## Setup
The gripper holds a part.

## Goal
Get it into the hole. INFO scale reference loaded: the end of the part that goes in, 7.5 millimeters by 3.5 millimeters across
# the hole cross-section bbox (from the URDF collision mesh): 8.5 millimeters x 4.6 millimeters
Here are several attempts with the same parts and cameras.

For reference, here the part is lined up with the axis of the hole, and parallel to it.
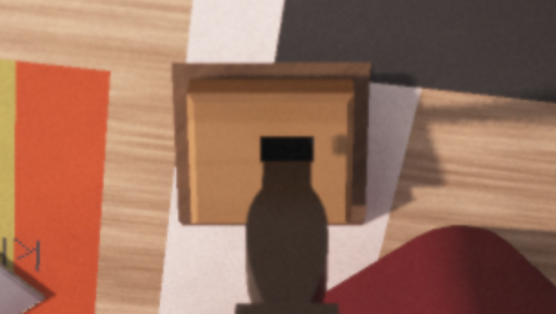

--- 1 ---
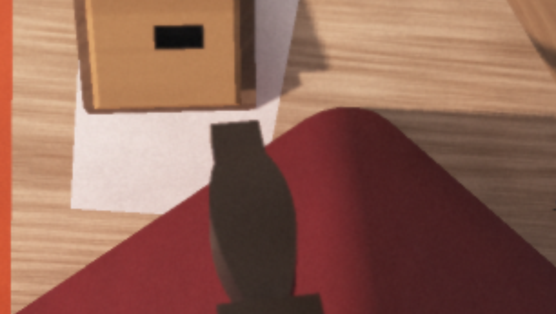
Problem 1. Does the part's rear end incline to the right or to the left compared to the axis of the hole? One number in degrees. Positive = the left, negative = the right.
-6.1

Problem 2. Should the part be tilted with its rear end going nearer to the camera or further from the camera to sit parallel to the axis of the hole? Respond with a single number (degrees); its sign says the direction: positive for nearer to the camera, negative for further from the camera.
6.5

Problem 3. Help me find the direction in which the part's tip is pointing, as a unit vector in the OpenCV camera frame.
[-0.15, -0.54, 0.83]

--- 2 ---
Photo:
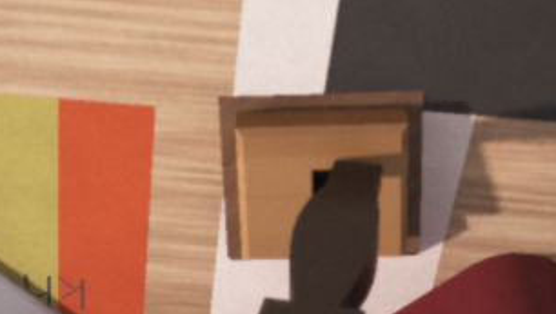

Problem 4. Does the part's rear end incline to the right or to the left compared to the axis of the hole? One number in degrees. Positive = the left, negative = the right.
12.0

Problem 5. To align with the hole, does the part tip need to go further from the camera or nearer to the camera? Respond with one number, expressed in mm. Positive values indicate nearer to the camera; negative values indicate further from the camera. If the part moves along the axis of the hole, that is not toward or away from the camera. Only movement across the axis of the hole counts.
-2.1

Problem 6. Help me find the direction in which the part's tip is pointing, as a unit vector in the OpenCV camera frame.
[0.21, -0.38, 0.90]

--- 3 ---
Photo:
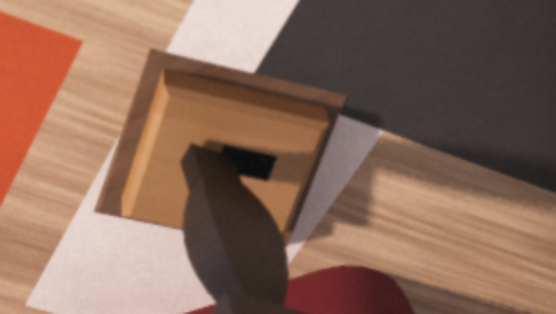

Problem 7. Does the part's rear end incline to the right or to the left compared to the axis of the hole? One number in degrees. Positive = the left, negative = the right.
-7.3

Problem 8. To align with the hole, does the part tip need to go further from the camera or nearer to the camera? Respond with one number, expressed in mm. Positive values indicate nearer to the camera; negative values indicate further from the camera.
-2.5

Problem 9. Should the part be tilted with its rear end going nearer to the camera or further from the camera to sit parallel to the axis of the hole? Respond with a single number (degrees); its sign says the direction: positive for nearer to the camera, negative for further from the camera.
2.8

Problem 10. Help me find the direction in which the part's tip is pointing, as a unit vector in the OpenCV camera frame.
[-0.24, -0.44, 0.87]

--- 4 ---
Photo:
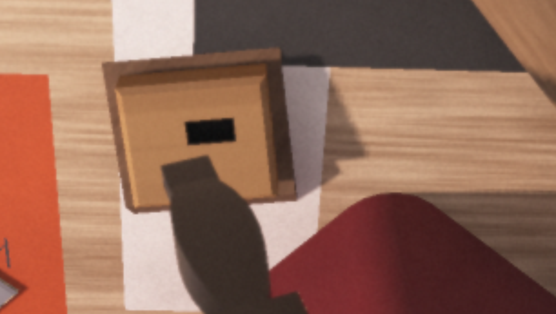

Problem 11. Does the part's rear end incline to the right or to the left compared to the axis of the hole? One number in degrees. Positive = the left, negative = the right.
-17.8

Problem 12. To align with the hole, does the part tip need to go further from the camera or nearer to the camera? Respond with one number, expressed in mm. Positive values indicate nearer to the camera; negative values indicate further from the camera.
-7.0

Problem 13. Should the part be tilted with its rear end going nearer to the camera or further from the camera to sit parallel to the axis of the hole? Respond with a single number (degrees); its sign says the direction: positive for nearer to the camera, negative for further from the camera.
0.6

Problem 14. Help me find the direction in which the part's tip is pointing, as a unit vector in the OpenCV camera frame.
[-0.30, -0.40, 0.87]

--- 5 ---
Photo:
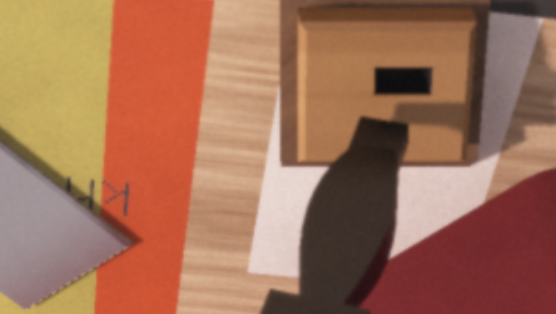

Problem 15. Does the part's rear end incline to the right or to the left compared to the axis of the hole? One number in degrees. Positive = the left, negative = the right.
18.7

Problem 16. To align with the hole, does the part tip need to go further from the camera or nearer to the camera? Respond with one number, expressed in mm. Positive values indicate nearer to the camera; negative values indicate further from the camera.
5.0

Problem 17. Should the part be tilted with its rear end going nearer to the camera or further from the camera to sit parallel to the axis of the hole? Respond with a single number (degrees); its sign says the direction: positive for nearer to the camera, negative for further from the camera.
7.8

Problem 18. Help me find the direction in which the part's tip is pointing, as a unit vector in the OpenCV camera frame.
[0.29, -0.55, 0.78]

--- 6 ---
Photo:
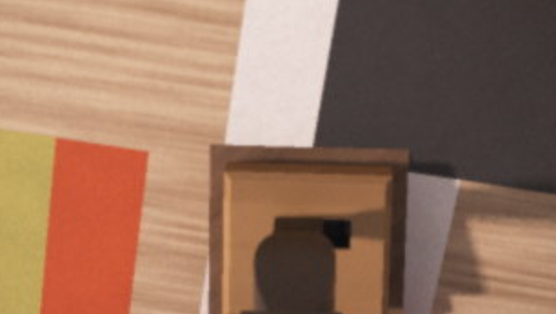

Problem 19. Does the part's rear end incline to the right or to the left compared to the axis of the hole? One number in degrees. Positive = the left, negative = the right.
-0.1

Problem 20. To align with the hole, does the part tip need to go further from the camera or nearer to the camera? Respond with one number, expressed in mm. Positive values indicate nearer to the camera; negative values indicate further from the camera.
-0.9

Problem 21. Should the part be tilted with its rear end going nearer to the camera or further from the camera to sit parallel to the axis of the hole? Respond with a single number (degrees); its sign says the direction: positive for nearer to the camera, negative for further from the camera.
1.1

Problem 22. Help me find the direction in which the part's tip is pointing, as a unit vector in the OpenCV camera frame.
[0.03, -0.17, 0.98]

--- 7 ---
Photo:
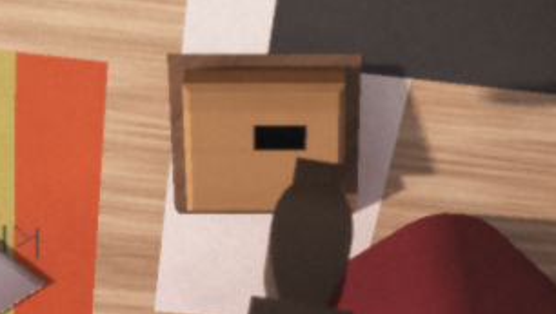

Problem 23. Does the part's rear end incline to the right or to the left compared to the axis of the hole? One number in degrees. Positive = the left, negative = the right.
5.4

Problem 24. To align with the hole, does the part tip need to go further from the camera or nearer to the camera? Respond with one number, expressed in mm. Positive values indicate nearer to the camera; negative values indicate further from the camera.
-0.9

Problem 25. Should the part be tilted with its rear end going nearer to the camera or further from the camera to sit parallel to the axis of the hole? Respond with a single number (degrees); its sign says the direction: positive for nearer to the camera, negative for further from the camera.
0.0

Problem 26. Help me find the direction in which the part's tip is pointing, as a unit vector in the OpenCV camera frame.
[0.09, -0.39, 0.92]
